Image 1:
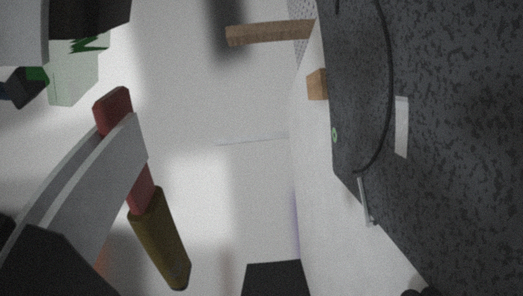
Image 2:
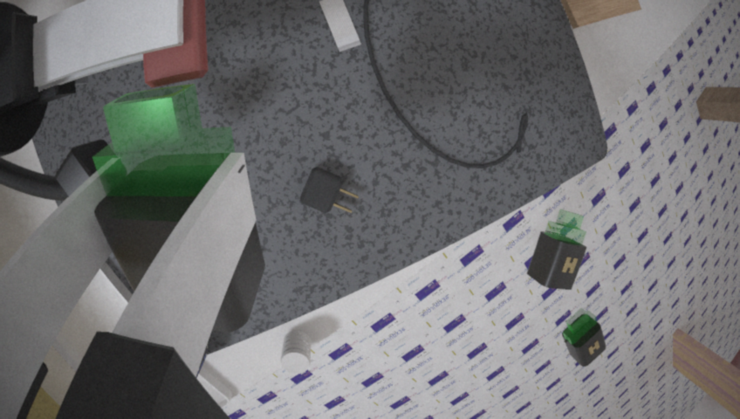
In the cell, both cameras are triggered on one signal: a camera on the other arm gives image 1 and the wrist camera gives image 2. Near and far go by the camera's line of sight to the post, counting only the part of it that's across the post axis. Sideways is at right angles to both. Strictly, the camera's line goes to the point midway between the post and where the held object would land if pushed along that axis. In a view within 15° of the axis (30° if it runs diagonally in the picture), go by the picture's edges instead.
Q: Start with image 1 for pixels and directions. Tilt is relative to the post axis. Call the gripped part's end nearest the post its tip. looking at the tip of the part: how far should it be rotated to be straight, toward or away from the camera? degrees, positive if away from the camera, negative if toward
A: -11°

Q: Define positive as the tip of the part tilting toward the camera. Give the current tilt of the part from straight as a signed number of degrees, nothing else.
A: -11

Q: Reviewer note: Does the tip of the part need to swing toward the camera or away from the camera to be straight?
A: The tip needs to swing 11° toward the camera.

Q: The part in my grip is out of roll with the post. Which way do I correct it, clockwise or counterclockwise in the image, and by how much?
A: Clockwise, by 9°.

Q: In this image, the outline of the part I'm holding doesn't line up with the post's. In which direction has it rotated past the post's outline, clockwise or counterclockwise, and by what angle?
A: Counterclockwise, 9°.

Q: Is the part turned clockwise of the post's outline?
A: No.

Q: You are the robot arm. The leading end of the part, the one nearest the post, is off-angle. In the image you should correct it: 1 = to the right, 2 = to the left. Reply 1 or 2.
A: 1

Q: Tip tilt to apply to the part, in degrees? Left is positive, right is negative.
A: -9°

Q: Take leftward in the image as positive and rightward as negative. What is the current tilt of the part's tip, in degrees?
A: 9°

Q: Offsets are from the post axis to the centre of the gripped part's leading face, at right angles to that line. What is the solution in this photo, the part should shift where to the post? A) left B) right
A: B
